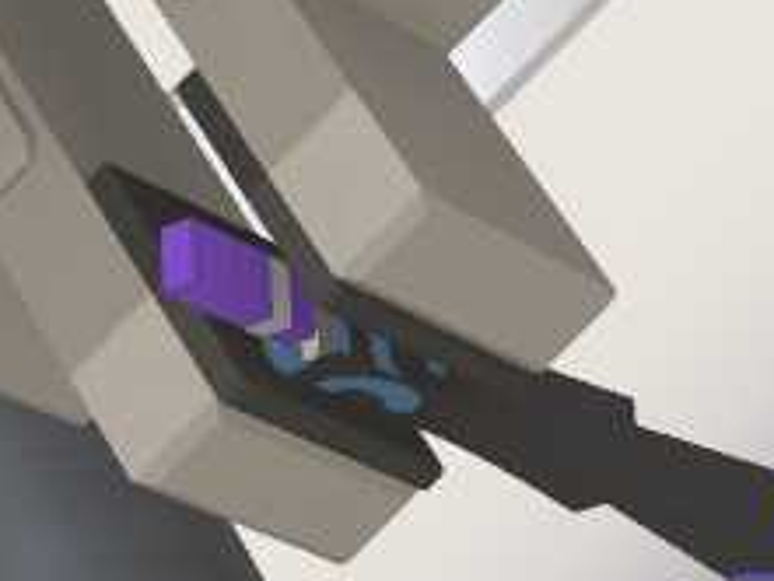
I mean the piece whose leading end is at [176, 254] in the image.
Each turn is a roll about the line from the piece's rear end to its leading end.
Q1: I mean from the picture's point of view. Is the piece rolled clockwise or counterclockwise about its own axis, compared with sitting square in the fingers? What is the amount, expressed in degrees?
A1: Clockwise, 28 degrees
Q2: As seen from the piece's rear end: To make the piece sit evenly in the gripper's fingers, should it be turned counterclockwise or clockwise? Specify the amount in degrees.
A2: Clockwise, 28 degrees
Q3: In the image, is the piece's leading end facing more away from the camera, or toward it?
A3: Toward
